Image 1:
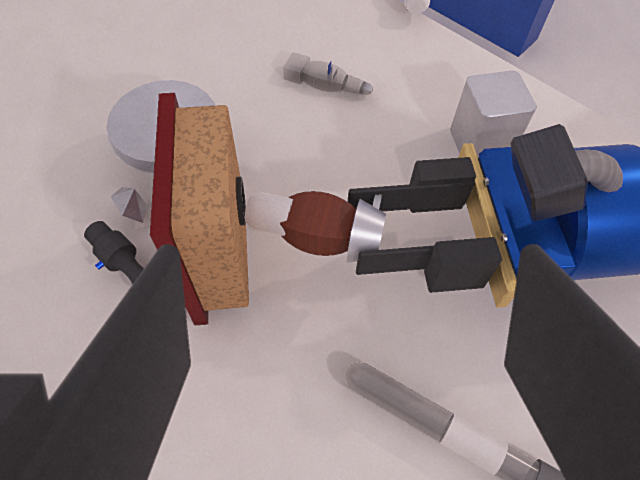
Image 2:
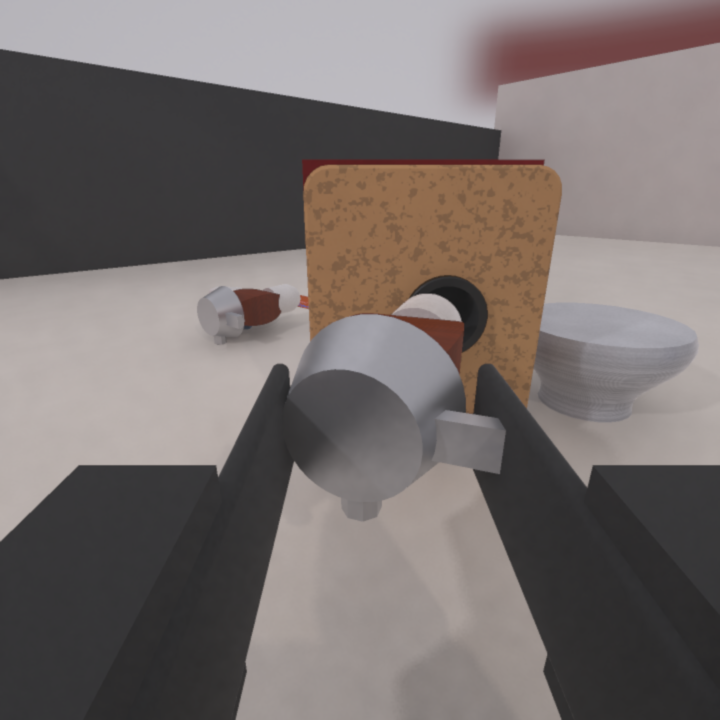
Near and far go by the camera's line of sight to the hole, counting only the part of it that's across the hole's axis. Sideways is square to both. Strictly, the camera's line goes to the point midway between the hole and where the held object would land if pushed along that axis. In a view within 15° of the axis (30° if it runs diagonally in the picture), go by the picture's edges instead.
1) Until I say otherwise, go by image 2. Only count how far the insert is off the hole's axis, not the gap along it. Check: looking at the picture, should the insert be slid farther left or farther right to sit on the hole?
Farther right

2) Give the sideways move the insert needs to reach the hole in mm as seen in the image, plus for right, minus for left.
+5 mm

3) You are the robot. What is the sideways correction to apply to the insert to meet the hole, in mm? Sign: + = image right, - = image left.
+5 mm

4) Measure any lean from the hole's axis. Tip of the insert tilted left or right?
Right

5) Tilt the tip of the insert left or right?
Left

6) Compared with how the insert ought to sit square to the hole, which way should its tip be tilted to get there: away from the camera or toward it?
Toward it
